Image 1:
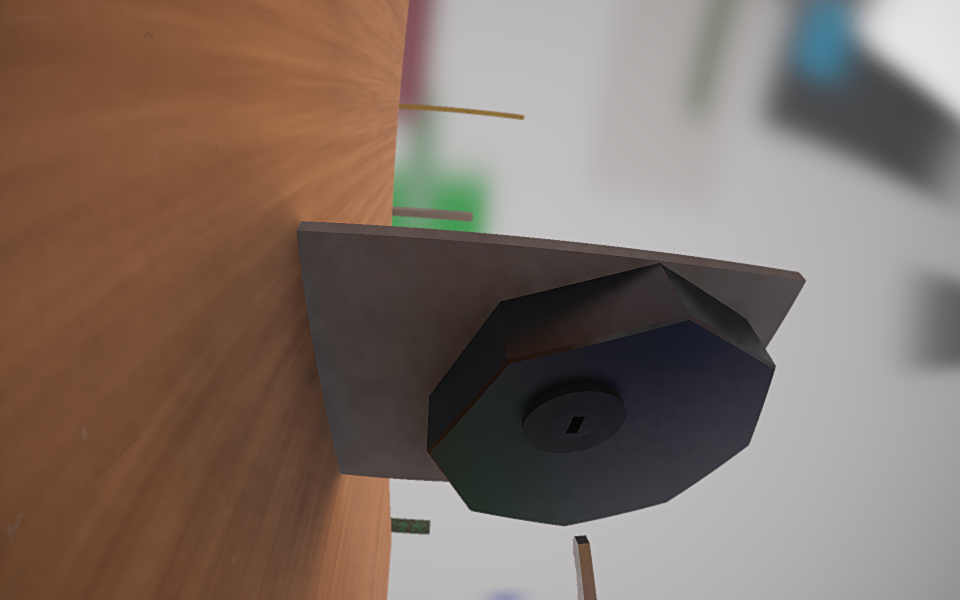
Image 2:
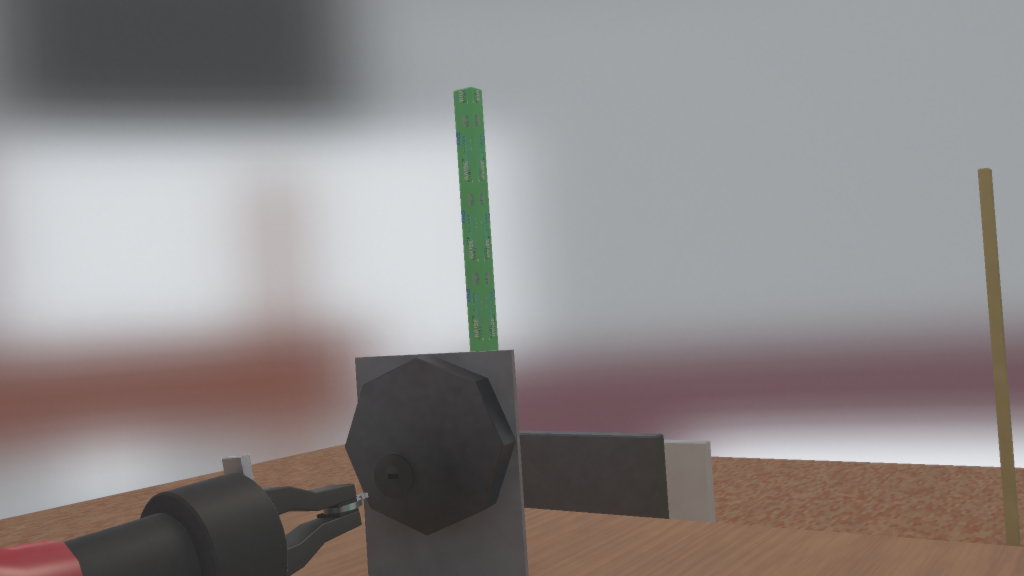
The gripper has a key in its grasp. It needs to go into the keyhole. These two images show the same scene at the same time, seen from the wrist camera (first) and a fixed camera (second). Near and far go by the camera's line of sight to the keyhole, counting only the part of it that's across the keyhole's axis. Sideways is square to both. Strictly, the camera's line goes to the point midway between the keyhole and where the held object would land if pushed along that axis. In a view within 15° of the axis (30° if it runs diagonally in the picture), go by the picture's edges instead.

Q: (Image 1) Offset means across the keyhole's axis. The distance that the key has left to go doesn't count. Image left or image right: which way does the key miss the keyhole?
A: Image left

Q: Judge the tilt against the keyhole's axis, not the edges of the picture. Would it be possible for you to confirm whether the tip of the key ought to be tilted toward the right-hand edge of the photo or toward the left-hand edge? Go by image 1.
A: It ought to be tilted toward the left-hand edge.

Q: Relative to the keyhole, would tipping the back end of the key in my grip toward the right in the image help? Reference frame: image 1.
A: Yes

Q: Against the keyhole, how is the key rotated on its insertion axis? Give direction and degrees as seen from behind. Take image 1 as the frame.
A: Anticlockwise 7.1°

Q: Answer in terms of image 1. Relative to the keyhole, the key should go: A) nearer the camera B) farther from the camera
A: B

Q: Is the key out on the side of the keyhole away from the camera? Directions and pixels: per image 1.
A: No
